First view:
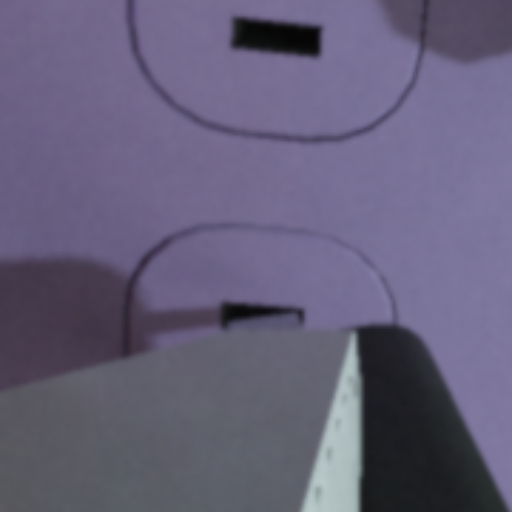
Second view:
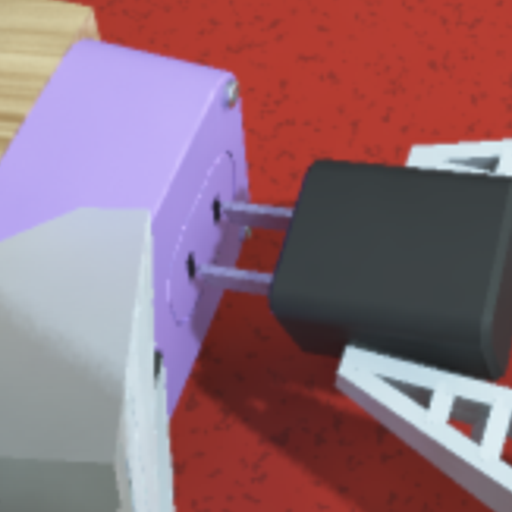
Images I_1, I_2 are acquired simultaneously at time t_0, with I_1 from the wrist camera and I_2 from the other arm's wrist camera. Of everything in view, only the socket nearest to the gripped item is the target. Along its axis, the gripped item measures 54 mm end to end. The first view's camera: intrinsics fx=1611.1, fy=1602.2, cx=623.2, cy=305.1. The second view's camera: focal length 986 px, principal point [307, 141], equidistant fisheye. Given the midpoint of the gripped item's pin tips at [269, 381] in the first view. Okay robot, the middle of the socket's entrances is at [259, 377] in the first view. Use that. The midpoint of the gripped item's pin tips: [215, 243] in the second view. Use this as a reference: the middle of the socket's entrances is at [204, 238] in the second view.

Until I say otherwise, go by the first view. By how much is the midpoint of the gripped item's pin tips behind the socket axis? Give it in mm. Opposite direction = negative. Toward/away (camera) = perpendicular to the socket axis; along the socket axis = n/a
-1.3
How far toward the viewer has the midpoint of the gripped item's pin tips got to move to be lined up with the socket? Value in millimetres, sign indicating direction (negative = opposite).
-1.3
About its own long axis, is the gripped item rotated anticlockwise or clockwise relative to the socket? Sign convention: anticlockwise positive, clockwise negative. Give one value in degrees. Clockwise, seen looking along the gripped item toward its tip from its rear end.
8
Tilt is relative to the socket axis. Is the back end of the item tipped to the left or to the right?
right
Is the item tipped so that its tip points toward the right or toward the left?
Its tip points toward the left.
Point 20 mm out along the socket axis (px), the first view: [231, 487]
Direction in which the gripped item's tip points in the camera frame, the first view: [-0.33, -0.44, 0.84]
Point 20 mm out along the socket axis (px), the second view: [309, 267]
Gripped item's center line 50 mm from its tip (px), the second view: [490, 279]
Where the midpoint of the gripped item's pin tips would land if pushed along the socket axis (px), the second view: [201, 239]
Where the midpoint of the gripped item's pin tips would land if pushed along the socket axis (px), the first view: [272, 368]
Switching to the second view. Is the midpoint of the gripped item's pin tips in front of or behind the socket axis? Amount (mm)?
In front, 1.6 mm
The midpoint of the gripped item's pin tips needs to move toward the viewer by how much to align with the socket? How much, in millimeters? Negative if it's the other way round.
-1.6
